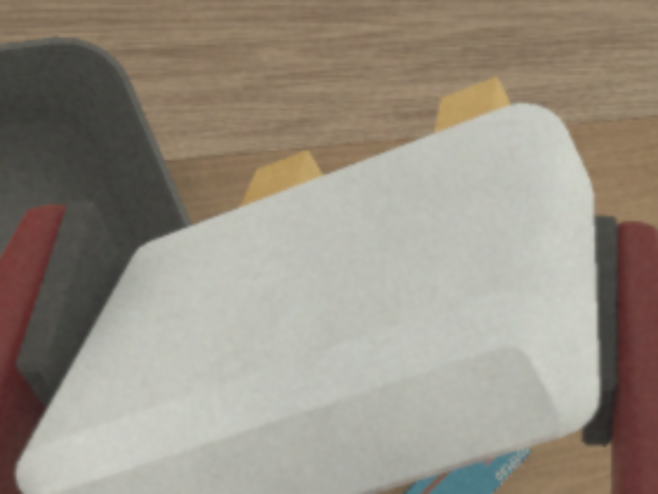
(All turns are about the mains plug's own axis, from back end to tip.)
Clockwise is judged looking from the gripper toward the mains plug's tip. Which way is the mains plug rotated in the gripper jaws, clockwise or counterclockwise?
Counterclockwise
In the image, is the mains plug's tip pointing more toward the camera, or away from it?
Away
